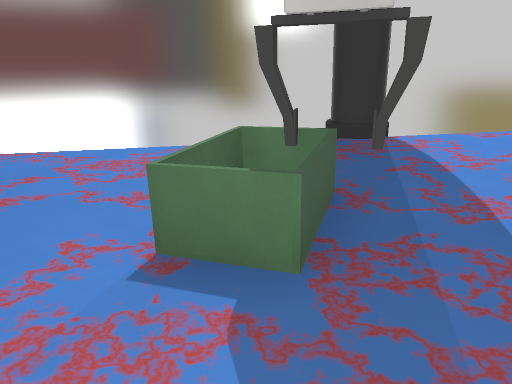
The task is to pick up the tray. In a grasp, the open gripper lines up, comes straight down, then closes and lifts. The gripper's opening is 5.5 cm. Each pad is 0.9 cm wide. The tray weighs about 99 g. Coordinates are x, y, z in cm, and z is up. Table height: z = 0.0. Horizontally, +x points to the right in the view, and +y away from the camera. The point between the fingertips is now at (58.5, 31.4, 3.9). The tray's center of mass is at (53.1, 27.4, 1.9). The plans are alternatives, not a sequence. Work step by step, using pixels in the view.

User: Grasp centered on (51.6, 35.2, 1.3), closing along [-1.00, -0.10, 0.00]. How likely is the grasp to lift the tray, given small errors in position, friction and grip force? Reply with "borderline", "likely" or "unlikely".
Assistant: Open fingertips: (211, 170) and (275, 167)
Their height above the table: 1.3 cm
Way in: clear.
The fingers overlap it by 3.8 cm from their tips.
They only catch its edge, so the first finger pushes it aside.
Answer: unlikely

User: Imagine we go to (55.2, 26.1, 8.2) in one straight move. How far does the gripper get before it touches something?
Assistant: Path of the gripper's tip: (332, 146) to (296, 91)
Height above the table: 3.9 cm to 8.2 cm
Nothing is in the way.
Answer: All the way

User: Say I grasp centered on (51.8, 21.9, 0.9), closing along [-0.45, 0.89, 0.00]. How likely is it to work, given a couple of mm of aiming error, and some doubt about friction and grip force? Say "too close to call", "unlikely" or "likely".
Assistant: Open fingertips: (220, 222) and (264, 261)
Their height above the table: 0.9 cm
Way in: clear.
The fingers overlap it by 4.2 cm from their tips.
Width at the pads: 1.4 cm
Once gripped, the pads press on it head-on.
Weight: about 99 g
Center of mass: (261, 189), 6.6 cm horizontally from the middle of where it's gripped
The pads can hold that.
Answer: likely

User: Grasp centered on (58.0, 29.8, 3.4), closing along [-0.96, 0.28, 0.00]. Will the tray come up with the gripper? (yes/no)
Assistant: Open fingertips: (291, 155) and (370, 159)
Their height above the table: 3.4 cm
Way in: clear.
The fingers overlap it by 1.6 cm from their tips.
Width at the pads: 0.3 cm
Once gripped, the pads press on it head-on.
Weight: about 99 g
Center of mass: (261, 189), 5.3 cm horizontally from the middle of where it's gripped
The pads can hold that.
Answer: yes

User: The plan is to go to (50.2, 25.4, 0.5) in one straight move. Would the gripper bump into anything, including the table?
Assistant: Path of the gripper's tip: (332, 146) to (216, 222)
Height above the table: 3.9 cm to 0.5 cm
After 4.8 cm, a finger hits the tray at (329, 138).
Answer: Yes.

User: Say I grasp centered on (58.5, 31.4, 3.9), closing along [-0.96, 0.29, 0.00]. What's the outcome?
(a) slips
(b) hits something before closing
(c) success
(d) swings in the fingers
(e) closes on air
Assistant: Open fingertips: (296, 145) and (371, 147)
Their height above the table: 3.9 cm
Way in: clear.
The fingers overlap it by 1.2 cm from their tips.
Width at the pads: 0.3 cm
Once gripped, the pads press on it head-on.
Weight: about 99 g
Center of mass: (261, 189), 6.7 cm horizontally from the middle of where it's gripped
The pads can hold that.
Answer: c
